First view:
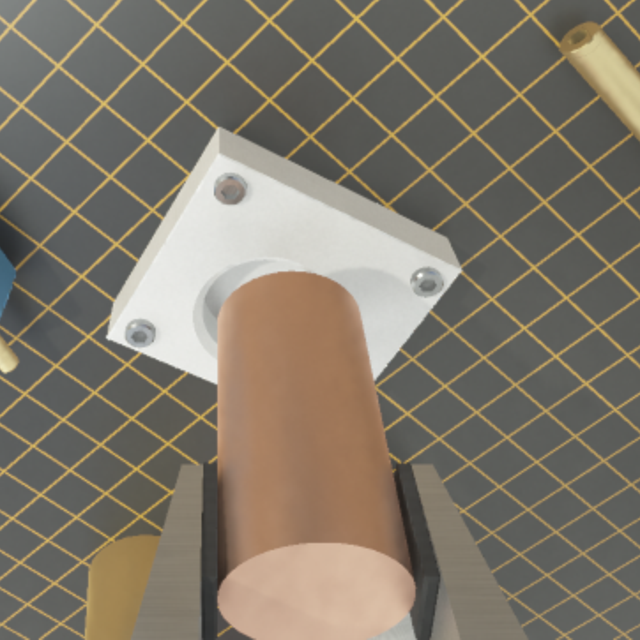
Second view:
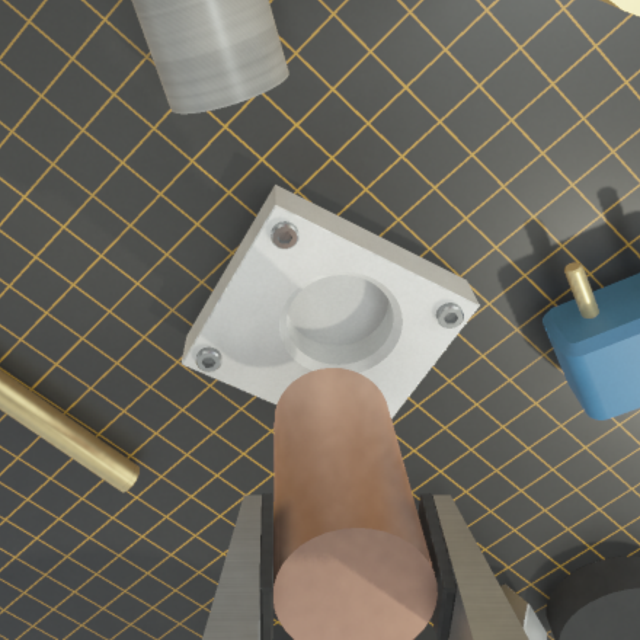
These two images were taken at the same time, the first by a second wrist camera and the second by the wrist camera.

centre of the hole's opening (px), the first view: [265, 317]
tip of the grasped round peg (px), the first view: [289, 324]
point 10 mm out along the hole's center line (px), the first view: [267, 348]
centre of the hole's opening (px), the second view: [340, 325]
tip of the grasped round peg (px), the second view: [331, 418]
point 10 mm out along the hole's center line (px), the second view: [344, 349]
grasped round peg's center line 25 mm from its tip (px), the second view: [341, 491]
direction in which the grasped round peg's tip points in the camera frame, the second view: [0.00, -0.28, 0.96]
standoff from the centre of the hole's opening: 18.9 mm
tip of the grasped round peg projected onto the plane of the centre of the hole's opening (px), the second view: [326, 368]
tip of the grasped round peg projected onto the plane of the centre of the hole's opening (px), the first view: [282, 266]
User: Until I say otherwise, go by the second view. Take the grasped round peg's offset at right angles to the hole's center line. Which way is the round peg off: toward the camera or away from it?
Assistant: Away from the camera, 12.6 mm.
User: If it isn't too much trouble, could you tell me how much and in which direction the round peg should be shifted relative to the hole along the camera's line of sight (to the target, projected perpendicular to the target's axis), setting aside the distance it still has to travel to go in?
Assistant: 12.6 mm toward the camera
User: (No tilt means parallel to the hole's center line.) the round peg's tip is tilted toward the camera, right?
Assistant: no
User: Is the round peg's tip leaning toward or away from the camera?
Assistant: It's leaning away from the camera.
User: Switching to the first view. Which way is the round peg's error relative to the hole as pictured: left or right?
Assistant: Right
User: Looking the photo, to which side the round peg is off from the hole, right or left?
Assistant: Right
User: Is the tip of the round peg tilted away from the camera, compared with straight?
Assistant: No
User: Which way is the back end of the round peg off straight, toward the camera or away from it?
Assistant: Away from the camera, by 8°.
